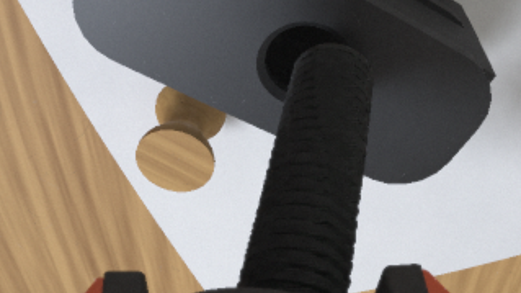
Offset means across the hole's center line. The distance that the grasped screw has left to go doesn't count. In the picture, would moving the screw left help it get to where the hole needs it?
Yes
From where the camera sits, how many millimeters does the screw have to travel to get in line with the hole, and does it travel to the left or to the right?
7 mm, to the left
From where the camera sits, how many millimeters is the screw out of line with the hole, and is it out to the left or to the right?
7 mm, to the right
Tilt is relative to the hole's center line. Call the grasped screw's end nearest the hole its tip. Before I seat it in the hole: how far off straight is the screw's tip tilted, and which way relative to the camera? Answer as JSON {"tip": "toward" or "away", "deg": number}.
{"tip": "toward", "deg": 7.5}
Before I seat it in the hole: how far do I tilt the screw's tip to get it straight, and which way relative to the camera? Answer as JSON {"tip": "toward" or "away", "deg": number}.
{"tip": "away", "deg": 7.5}
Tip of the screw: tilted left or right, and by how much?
Right by 7.3°
